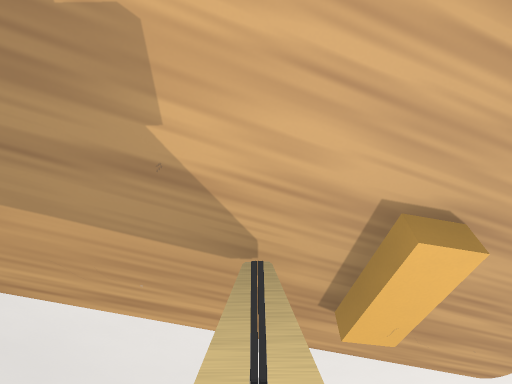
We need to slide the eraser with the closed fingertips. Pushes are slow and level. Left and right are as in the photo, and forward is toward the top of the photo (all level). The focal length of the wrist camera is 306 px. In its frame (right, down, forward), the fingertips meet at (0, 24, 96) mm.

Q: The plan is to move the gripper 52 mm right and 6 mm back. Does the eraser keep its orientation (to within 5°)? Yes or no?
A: No

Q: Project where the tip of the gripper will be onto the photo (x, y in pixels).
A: (417, 279)
